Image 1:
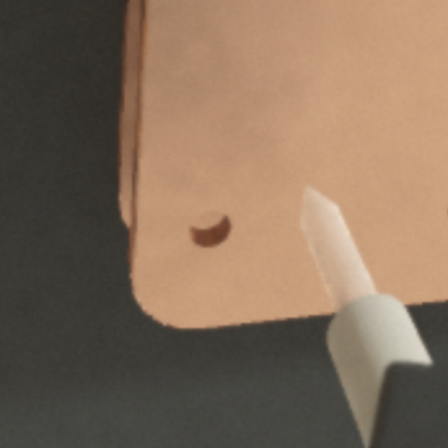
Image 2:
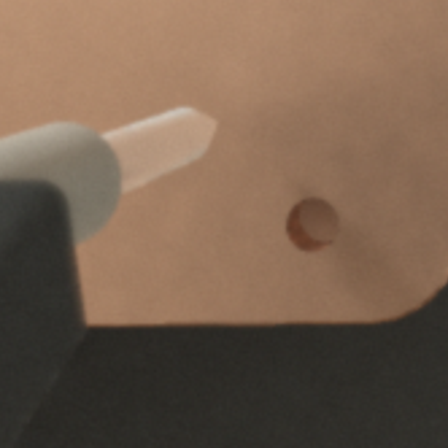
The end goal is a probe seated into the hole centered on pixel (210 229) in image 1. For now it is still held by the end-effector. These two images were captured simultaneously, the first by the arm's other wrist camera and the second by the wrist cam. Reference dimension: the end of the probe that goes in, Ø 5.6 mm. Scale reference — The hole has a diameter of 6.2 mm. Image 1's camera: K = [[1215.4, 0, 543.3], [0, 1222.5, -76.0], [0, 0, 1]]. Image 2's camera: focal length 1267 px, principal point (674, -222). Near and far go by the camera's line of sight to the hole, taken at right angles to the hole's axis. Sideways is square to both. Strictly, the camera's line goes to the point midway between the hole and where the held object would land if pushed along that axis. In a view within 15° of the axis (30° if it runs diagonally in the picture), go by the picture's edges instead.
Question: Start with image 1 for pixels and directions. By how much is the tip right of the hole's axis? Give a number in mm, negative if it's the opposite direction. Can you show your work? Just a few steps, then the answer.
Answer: Tip at (307, 188), hole at (210, 229)
Gap along the axis ≈ 6.8 mm
Pushed straight in, it lands at (298, 167)
Its miss has a component of 103.1 px right
Scale that way ≈ 6.83 px/mm
Offset = 103.1 / 6.83 = 15.1 mm
So: +15.1
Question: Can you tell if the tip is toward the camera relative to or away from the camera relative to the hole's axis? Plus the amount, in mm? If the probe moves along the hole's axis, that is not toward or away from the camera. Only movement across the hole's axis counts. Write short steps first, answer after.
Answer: Image 1: tip at (307, 188), hole at (210, 229)
Image 2: tip at (213, 123), hole at (312, 225)
Let g be the gap along the axis, d the offset away from image 1's camera, and s the offset to the right in image 1
s ≈ 15.1 mm
In image 1 it looks -1.2 mm out along the axis: 0.53 g + 0.85 d - 0.06 s = -1.2
In image 2 it looks 2.2 mm out along the axis: 0.33 g - 0.9 d - 0.28 s = 2.2
Solving: g = 6.9 mm, d = -4.6 mm
So: 4.6 mm toward
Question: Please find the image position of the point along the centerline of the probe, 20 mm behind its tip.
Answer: (338, 261)
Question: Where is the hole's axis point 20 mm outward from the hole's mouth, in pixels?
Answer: (231, 305)
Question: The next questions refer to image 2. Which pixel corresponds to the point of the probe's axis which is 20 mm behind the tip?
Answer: (138, 153)
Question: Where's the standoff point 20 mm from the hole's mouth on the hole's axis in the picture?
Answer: (256, 269)
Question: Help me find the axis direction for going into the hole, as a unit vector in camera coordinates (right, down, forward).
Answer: [0.00, 0.13, 0.99]
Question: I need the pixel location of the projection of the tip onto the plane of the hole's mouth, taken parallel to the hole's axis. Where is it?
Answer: (234, 115)
